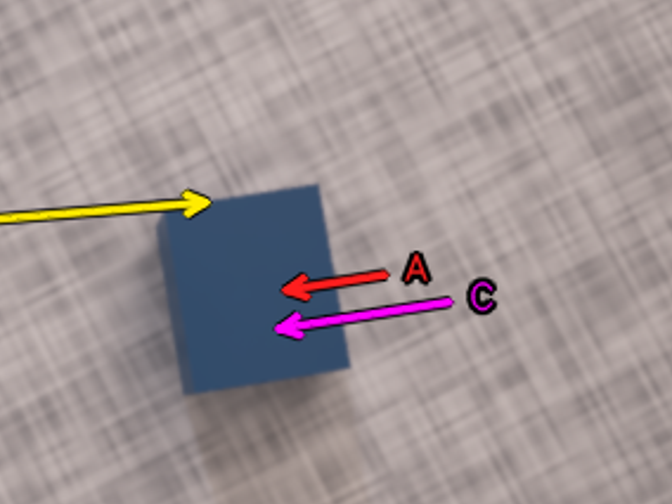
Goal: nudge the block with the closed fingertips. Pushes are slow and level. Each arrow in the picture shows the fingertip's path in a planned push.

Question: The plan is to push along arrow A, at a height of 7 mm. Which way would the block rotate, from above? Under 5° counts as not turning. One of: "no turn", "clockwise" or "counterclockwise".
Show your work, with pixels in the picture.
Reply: The push goes from (384, 274) to (286, 290).
In the picture, it goes mostly left.
The center of mass is at (248, 294). Projected to the push's height, it's at (244, 296).
The push's line passes through the center of mass.
Pushing left, through the center of mass, slides it with almost no turn.
Answer: no turn
